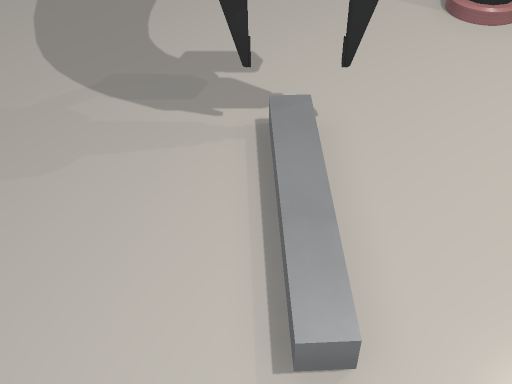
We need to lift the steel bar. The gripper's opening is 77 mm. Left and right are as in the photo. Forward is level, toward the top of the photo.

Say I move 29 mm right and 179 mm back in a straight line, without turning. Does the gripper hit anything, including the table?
No.
